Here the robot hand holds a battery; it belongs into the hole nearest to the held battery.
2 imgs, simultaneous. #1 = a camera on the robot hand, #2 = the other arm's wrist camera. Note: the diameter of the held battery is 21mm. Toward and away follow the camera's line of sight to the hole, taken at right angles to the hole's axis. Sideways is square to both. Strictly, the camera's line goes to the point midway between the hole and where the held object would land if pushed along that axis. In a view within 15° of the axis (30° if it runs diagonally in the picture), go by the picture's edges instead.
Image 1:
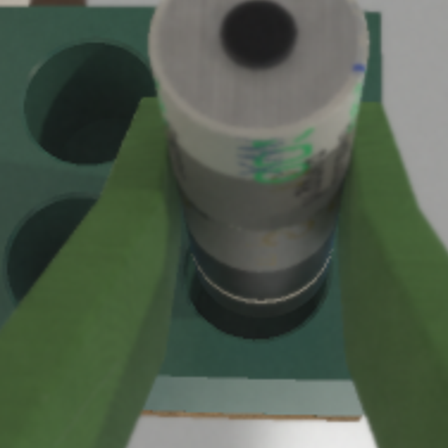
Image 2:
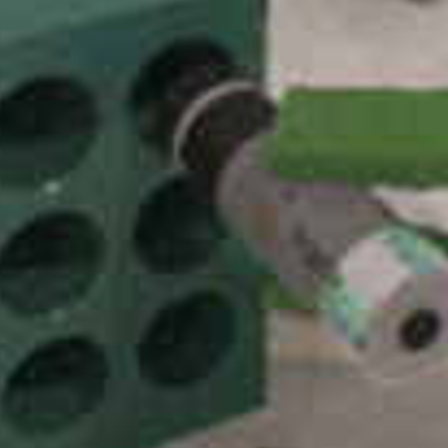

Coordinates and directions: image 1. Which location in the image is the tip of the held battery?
(261,252)
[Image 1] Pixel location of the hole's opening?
(255,268)
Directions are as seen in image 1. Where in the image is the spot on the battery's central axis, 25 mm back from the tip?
(261,197)
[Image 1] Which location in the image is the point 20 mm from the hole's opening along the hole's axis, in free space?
(256,229)
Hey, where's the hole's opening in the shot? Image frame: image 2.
(185,96)
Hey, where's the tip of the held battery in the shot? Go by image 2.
(203,111)
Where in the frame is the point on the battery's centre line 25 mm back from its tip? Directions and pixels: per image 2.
(270,178)
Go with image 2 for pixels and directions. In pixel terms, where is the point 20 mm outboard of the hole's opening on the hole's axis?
(235,145)
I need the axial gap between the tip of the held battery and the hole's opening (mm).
8
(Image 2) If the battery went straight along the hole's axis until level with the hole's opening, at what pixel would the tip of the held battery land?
(183,92)
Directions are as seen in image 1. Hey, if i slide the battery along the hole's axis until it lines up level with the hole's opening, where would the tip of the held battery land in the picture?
(261,266)
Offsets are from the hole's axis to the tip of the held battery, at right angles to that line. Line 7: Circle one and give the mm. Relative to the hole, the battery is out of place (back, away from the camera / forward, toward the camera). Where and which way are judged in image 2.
Forward, toward the camera, 1 mm
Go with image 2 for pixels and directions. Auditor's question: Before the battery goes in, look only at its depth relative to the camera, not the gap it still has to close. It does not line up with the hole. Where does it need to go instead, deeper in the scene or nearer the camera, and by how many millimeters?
Deeper in the scene, 1 mm
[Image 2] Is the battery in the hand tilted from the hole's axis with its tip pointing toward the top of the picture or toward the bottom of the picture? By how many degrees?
0 degrees
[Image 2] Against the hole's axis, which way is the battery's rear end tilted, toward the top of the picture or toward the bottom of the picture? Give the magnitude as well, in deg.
0 degrees
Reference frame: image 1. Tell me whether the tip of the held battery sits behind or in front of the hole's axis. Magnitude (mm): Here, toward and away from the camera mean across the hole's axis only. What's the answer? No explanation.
0 mm
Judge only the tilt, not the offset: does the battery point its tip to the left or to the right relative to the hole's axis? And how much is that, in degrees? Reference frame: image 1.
1 degree right
